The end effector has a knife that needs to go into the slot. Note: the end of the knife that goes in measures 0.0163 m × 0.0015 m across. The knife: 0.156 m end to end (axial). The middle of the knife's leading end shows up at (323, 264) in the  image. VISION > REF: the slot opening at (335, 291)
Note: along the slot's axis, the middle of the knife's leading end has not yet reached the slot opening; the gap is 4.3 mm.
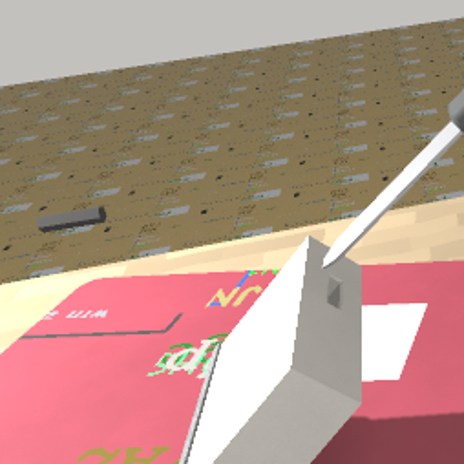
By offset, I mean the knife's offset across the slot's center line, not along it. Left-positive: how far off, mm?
9.6 mm

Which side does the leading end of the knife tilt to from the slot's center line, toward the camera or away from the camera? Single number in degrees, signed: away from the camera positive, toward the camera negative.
-1
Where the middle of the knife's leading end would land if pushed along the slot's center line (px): (317, 272)
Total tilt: 5 deg
